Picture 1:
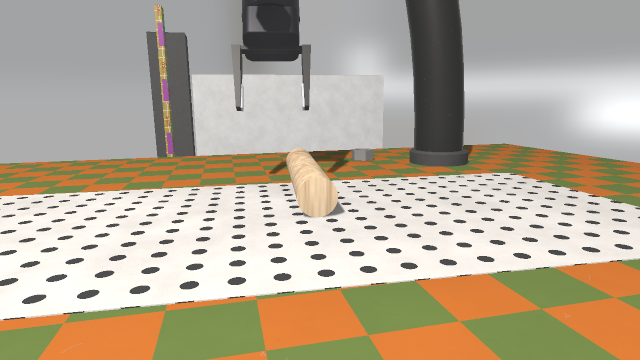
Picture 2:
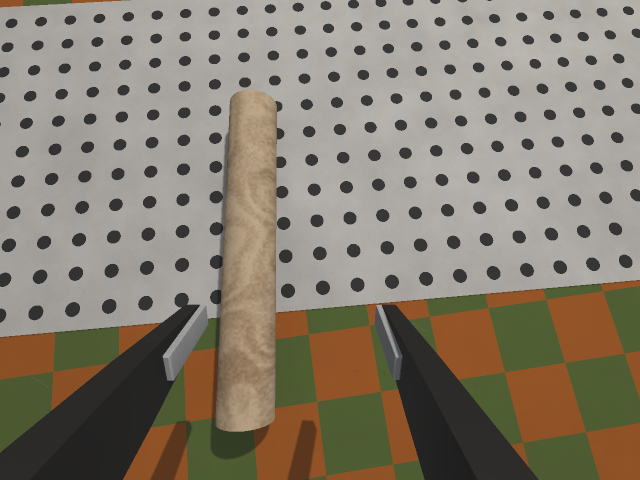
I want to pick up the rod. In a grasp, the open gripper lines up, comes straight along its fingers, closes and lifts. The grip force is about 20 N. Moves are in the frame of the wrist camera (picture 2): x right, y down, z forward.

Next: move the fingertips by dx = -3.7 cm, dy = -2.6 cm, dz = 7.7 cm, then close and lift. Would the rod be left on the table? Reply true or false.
false

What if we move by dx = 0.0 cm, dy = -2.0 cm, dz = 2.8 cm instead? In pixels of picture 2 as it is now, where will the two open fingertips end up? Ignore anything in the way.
(228, 261) and (364, 262)

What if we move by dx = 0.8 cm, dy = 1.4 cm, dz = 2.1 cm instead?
(240, 332) and (382, 332)
